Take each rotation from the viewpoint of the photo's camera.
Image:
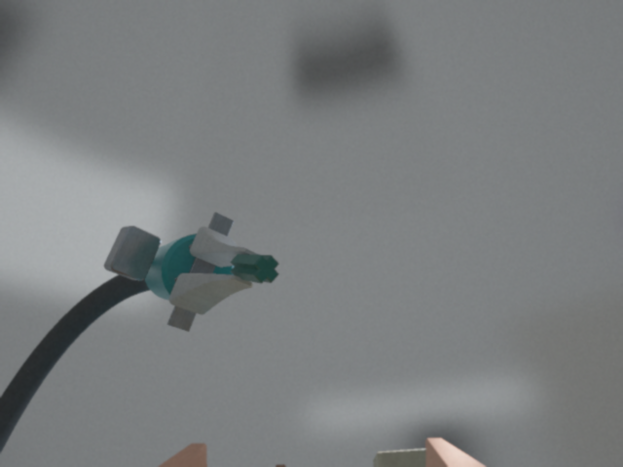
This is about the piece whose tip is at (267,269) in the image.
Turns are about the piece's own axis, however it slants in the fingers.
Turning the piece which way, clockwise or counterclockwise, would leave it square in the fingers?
Counterclockwise
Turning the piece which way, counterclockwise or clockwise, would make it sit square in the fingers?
Counterclockwise
